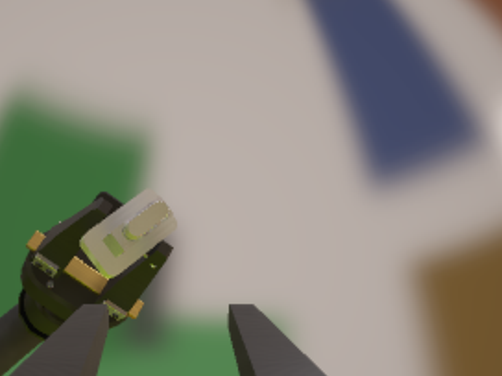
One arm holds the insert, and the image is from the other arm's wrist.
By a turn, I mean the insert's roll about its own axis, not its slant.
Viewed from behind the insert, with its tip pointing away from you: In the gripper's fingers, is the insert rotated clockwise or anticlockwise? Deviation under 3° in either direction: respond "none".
Anticlockwise
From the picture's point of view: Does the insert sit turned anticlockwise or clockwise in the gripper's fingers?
Clockwise
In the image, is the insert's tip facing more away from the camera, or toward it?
Toward
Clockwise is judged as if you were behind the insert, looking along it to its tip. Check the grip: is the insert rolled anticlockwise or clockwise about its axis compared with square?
Anticlockwise
